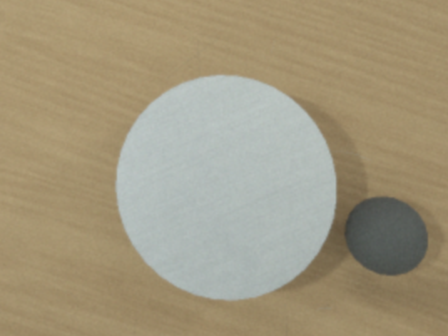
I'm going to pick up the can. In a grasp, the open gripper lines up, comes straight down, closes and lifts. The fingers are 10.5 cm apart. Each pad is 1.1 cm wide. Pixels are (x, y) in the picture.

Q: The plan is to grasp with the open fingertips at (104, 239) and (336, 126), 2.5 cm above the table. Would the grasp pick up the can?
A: Yes.
